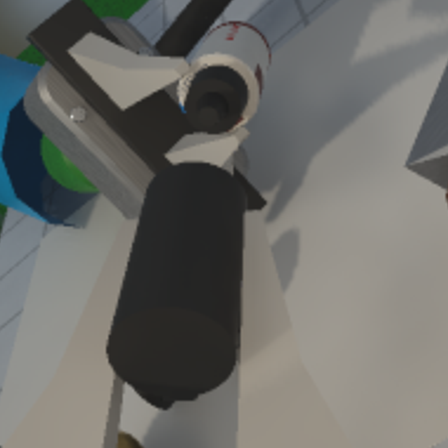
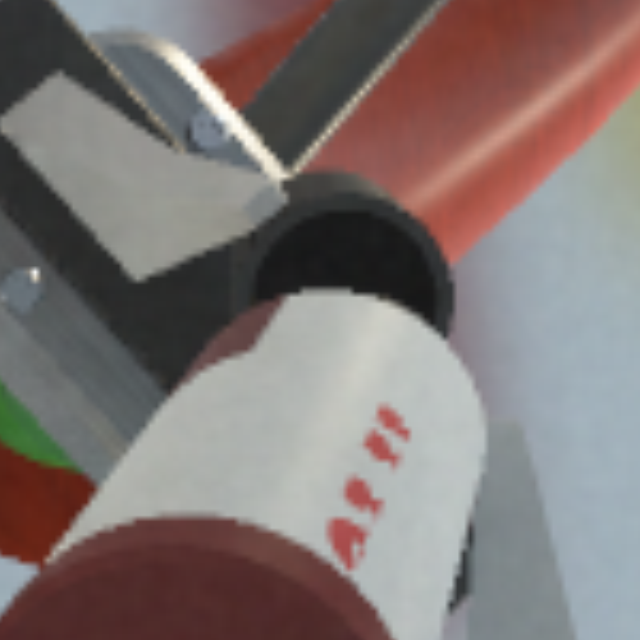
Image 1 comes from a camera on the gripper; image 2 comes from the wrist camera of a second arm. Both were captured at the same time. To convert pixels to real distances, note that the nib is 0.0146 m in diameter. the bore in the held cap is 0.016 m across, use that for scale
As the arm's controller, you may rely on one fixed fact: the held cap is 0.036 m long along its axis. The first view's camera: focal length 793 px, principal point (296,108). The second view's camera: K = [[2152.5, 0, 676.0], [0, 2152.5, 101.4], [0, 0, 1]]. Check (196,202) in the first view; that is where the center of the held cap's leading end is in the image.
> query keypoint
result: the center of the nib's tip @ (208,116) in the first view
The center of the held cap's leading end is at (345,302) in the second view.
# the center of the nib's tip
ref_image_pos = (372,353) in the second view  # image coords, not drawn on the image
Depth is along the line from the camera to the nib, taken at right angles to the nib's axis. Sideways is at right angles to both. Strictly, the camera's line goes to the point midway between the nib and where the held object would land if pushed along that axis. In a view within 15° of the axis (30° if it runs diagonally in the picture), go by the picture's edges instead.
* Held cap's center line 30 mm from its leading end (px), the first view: (176,323)
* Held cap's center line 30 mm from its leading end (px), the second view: (329,267)
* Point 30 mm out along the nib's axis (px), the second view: (421,251)
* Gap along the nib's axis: 29.3 mm
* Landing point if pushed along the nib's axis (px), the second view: (283,410)
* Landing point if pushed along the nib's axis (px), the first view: (216,150)
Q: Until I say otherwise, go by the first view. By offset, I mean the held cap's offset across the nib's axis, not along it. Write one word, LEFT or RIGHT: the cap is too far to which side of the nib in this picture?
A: RIGHT
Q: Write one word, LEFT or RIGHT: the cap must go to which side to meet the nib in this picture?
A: LEFT
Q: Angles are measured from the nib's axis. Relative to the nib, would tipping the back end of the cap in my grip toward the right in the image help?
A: No
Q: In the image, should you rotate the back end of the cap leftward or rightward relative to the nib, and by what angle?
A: Leftward, 7.3°
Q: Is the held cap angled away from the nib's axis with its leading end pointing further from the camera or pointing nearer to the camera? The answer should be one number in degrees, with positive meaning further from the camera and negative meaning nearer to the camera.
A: -12.8
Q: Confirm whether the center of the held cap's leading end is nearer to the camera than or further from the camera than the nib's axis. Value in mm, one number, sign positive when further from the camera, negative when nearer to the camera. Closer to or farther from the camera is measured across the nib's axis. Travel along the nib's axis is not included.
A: 6.6
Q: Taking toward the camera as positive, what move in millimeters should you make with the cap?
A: 6.6 mm
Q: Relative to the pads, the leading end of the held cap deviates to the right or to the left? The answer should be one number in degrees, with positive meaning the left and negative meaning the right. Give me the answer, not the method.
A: 0.0
